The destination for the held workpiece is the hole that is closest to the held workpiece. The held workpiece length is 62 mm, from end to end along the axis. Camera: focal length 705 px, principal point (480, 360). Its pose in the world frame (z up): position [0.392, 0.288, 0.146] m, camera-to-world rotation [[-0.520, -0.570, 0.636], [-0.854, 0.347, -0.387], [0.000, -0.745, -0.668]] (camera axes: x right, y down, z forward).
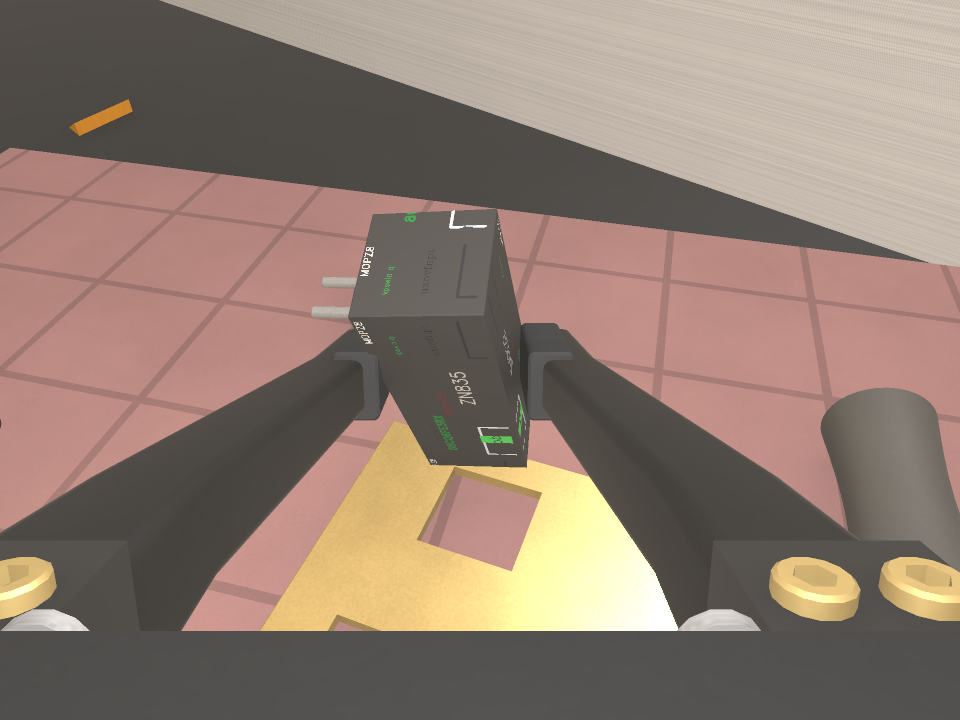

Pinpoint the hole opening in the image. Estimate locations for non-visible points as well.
(481, 515)
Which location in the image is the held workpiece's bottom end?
(483, 422)
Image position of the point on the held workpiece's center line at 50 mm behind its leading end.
(439, 301)
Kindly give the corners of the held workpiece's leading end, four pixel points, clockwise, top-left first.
(443, 381), (533, 382), (526, 468), (430, 465)
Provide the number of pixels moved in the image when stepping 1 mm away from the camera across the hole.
3.1
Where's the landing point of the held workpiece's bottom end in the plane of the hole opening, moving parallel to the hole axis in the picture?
(482, 499)
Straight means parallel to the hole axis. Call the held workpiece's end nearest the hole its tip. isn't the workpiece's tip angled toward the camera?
no
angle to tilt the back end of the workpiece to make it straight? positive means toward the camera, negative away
-16°
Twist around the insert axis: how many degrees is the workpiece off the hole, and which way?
13°, counterclockwise
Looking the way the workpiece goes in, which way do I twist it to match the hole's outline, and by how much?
Clockwise, 13°
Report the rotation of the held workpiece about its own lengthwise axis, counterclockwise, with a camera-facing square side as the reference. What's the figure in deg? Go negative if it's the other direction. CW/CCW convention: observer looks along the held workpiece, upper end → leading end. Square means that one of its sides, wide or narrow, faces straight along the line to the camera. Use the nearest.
-23
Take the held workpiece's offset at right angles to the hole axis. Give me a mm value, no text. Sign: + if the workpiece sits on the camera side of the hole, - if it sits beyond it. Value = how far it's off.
-5.2
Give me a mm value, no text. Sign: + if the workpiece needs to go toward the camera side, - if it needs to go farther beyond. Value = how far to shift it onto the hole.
5.2
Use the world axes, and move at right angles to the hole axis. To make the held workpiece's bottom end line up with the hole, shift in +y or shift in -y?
+y
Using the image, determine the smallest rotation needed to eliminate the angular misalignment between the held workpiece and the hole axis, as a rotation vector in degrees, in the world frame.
[16, 8, 0]
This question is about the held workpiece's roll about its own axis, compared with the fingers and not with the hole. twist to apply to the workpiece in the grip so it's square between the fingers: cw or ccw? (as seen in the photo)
ccw
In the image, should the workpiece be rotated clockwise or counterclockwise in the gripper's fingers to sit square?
counterclockwise
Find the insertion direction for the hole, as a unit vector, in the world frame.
[0.00, 0.00, -1.00]
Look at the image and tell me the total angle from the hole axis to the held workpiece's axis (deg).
18 degrees
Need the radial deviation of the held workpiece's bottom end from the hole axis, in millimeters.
5.2 mm
